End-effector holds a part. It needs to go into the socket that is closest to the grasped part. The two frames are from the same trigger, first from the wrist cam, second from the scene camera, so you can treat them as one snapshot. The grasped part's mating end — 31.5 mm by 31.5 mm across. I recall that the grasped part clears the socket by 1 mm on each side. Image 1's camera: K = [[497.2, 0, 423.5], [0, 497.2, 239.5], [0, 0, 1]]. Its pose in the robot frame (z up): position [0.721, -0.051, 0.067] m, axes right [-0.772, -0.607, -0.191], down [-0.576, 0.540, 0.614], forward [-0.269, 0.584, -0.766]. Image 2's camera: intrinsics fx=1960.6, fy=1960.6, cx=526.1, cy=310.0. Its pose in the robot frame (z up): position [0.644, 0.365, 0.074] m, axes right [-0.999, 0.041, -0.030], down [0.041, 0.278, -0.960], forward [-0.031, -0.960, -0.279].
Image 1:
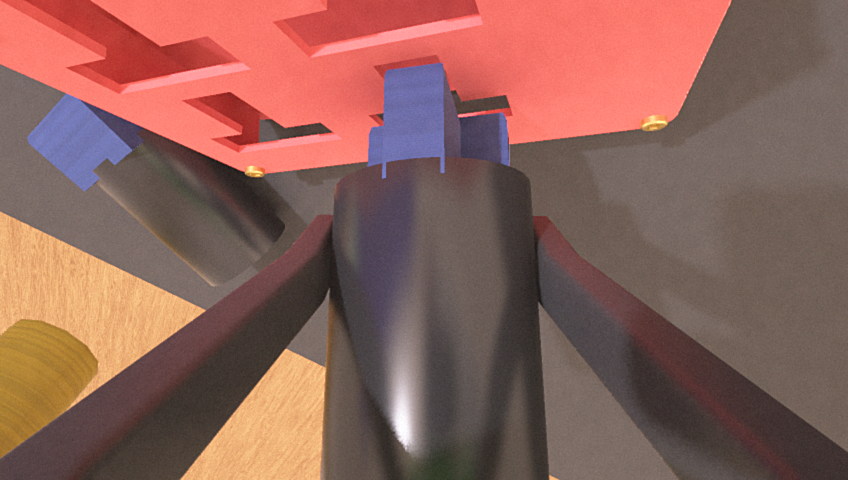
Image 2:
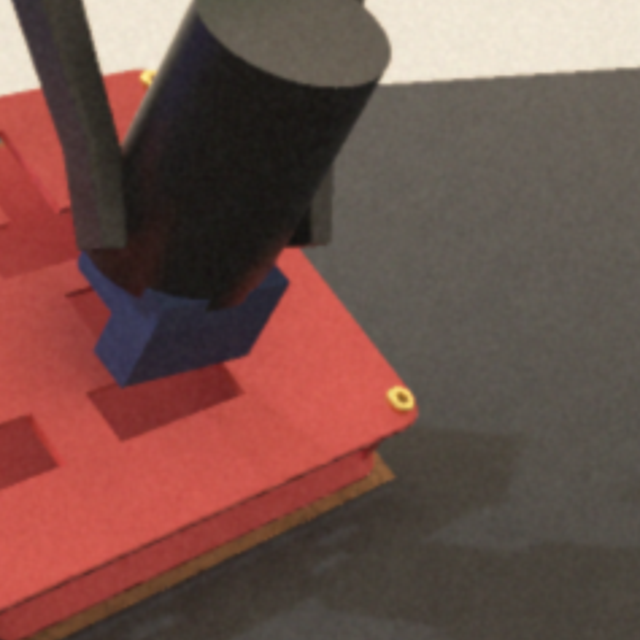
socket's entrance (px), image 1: (428, 97)
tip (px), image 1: (430, 107)
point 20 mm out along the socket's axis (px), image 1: (430, 183)
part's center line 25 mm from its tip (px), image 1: (431, 218)
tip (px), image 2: (140, 318)
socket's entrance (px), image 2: (137, 351)
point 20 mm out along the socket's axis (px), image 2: (180, 288)
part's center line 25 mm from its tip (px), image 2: (188, 227)
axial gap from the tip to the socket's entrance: 4.6 mm
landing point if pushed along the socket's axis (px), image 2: (130, 332)
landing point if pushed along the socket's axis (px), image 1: (430, 87)

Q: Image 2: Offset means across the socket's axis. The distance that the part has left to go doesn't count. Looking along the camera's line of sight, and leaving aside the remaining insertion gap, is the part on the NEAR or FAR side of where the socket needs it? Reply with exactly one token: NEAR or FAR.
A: FAR

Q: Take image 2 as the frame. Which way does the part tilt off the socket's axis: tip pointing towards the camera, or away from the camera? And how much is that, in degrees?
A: 4° towards

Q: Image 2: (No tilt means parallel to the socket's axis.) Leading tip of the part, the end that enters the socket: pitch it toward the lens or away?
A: Away

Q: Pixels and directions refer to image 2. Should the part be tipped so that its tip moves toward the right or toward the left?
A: Its tip should move toward the left.

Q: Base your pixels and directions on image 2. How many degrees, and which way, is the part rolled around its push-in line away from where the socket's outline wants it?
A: 5° clockwise.

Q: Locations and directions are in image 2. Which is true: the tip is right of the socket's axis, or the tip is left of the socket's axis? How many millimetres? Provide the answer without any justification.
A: 3.1 mm left

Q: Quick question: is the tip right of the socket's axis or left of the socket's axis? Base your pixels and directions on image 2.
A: left

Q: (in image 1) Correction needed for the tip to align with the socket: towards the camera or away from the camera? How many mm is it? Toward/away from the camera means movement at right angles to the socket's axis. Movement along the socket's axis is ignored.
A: 4.6 mm away

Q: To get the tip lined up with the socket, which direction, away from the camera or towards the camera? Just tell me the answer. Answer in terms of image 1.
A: away
